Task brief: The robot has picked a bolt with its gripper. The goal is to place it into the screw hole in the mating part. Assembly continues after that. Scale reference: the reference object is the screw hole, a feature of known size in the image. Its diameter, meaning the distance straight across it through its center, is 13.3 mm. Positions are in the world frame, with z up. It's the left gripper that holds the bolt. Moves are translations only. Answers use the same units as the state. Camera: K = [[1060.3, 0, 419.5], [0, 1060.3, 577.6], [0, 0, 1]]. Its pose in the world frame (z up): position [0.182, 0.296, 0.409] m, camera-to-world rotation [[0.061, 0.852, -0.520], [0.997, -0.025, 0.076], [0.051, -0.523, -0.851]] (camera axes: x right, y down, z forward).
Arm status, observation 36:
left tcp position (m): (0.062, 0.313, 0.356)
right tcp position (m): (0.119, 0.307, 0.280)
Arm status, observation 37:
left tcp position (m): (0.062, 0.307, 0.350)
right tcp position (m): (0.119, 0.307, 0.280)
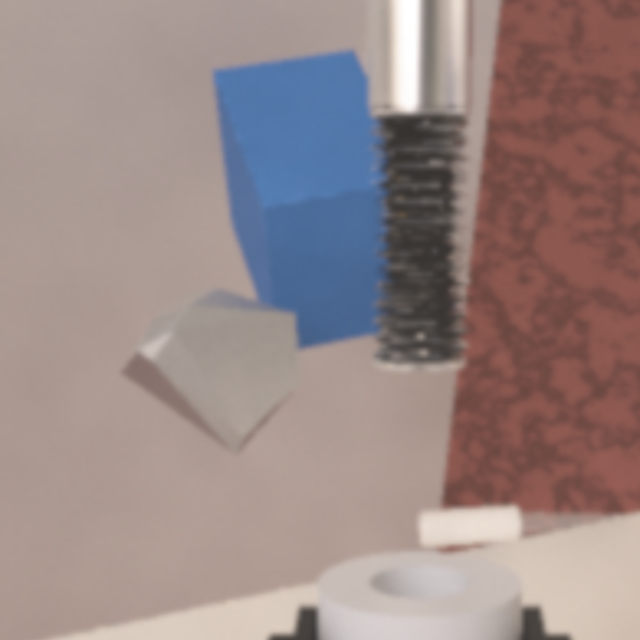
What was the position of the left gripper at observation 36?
(0.062, 0.313, 0.356)
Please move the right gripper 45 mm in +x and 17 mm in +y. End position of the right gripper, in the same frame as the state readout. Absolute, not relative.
(0.164, 0.324, 0.280)
